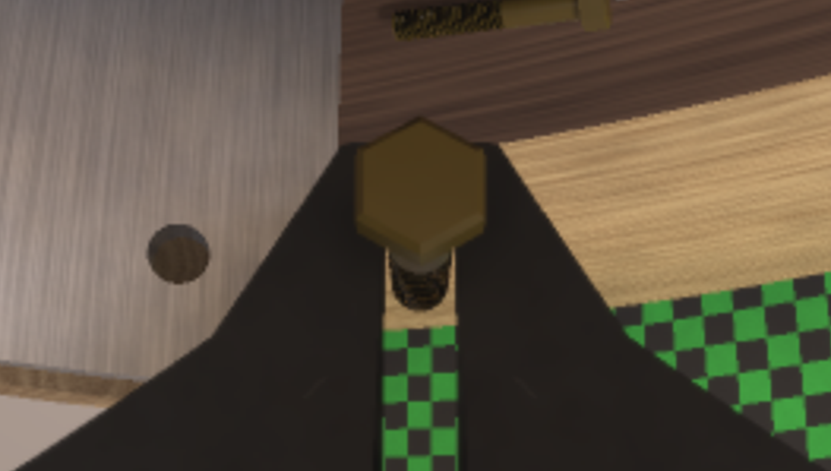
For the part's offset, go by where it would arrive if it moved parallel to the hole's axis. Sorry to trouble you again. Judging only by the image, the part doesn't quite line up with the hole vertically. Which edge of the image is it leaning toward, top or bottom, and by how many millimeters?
Bottom, 3 mm
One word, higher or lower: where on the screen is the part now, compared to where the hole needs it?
lower
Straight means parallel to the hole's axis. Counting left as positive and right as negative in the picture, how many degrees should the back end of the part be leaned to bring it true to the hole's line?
-8°
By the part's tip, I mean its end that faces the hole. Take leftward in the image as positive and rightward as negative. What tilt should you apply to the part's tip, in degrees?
8°
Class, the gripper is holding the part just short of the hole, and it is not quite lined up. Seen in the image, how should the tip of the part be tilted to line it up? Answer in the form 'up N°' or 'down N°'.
up 2°
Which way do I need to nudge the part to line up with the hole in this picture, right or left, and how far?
Left, 26 mm
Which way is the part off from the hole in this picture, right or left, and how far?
Right, 26 mm
